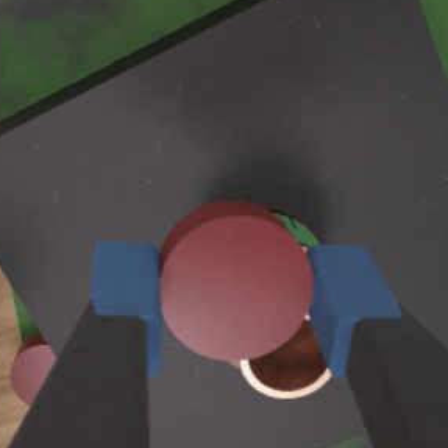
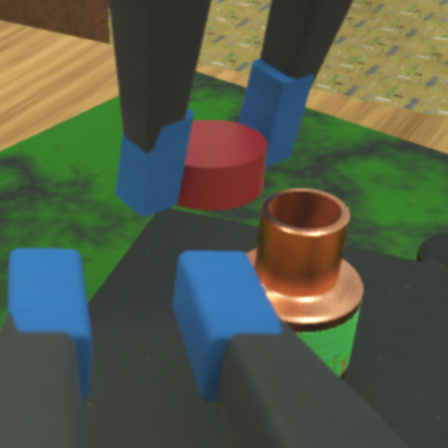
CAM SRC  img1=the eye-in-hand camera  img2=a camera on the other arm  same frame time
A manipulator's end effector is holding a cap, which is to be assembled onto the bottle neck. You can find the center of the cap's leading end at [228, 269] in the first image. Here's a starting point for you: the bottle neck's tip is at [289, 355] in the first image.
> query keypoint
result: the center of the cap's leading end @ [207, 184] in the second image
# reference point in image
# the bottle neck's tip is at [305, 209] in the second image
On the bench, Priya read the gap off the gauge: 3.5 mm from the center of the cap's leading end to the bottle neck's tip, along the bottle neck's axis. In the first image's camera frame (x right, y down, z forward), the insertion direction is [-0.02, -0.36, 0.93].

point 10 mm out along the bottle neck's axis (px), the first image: [298, 380]
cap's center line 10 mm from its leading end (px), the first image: [235, 288]
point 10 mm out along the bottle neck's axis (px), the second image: [310, 172]
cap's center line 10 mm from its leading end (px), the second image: [209, 146]
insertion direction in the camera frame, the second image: [0.05, 0.80, 0.60]
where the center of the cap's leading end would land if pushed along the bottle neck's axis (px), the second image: [206, 196]
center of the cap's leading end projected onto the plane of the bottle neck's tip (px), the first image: [226, 263]
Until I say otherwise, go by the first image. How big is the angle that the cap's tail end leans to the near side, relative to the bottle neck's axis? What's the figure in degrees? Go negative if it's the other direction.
+1
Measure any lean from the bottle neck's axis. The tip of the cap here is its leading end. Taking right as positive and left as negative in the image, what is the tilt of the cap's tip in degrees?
-2°
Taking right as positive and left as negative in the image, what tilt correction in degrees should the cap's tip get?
2°
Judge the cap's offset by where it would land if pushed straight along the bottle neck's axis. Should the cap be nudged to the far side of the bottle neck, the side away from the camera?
Yes
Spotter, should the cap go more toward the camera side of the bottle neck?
No
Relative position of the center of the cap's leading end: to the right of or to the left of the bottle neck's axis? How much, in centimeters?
left, 0.62 cm
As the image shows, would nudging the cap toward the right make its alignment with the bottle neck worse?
No
